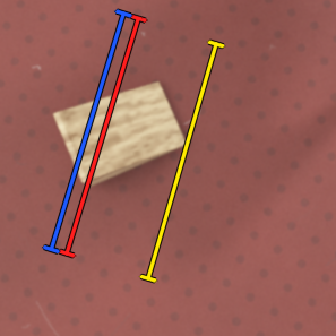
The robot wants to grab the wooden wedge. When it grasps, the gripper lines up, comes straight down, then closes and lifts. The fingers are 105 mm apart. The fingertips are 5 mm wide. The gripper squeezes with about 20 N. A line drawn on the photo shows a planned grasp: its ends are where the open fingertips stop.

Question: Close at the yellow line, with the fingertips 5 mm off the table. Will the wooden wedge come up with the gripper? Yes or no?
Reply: No
